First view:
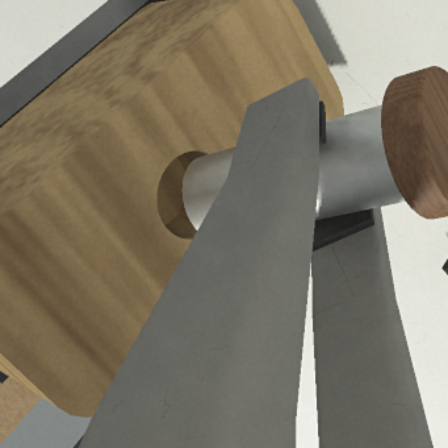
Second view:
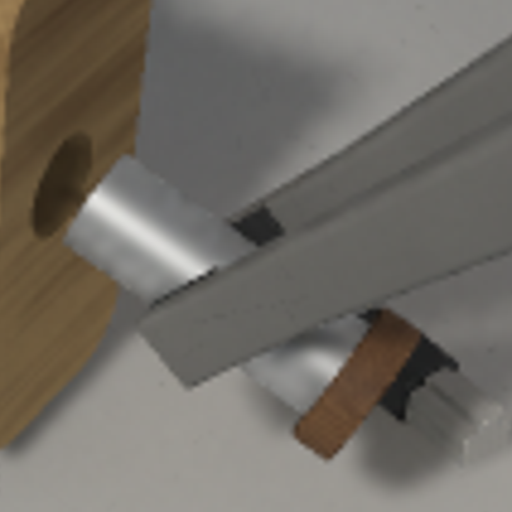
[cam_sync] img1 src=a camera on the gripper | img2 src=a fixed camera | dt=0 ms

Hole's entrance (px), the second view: [62, 185]
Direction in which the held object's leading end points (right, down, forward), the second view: [-0.80, -0.58, 0.15]
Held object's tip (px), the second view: [95, 198]
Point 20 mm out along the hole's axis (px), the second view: [166, 229]
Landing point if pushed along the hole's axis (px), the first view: [194, 194]
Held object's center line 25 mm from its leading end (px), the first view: [308, 174]
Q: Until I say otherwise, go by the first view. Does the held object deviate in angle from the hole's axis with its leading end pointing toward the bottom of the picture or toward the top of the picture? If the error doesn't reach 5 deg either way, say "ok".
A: Down
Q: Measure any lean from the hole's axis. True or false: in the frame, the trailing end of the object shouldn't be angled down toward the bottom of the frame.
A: False
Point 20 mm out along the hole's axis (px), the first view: [254, 205]
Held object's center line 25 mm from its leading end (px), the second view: [218, 286]
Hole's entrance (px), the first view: [194, 195]
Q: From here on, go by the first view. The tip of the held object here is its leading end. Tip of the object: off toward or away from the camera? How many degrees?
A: Toward, 10°
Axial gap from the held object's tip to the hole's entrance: 6.3 mm
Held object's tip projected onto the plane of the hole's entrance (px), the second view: [62, 185]
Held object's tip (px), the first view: [212, 197]
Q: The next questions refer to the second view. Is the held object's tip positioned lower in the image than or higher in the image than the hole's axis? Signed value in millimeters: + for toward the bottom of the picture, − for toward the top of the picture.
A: 0.0
